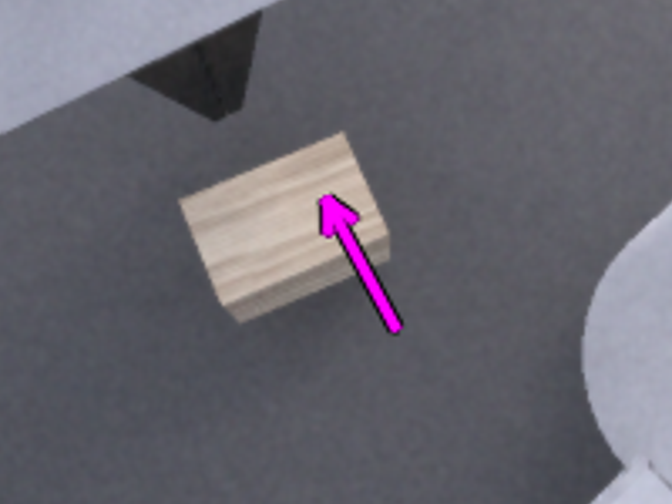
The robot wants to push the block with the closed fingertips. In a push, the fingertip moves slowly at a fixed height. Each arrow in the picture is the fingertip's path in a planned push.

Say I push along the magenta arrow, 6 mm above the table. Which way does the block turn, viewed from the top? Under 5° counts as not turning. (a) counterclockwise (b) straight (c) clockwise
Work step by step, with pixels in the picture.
The push goes from (395, 327) to (327, 201).
In the picture, it goes mostly up.
The center of mass is at (289, 231). Projected to the push's height, it's at (293, 239).
The push's line passes right of the center of mass.
Pushing up, right of the center of mass, turns it counterclockwise.
Answer: a
